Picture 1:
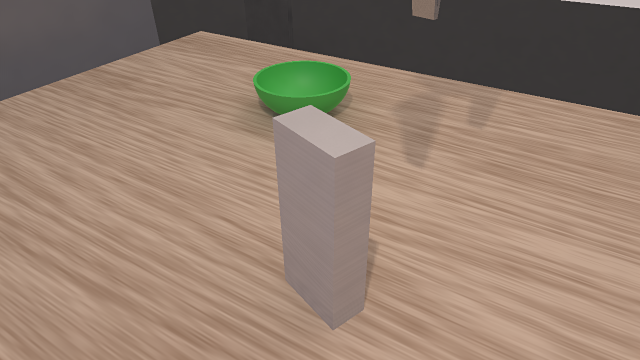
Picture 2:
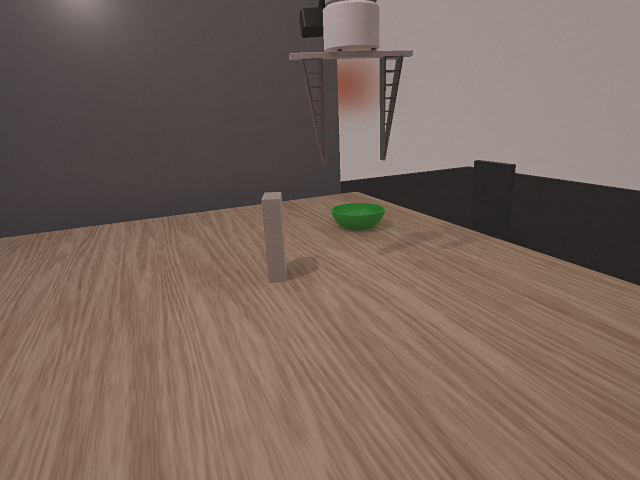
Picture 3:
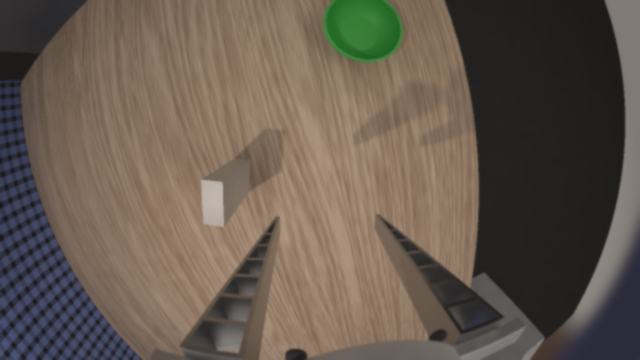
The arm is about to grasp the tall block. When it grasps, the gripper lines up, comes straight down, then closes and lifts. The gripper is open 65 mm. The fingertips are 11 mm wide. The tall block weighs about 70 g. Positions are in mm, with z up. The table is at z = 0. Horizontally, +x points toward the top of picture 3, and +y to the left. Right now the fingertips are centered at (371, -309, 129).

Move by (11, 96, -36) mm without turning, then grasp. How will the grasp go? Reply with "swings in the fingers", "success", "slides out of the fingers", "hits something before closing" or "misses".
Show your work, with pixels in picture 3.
Open fingertips: (179, 192) and (246, 192)
Their height above the table: 92 mm
Way in: clear.
The fingers overlap it by 4 mm from their tips.
Width at the pads: 20 mm
Once gripped, the pads press on it head-on.
Weight: about 70 g
Center of mass: (229, 187), 9 mm horizontally from the middle of where it's gripped
The pads can hold that.
Answer: success
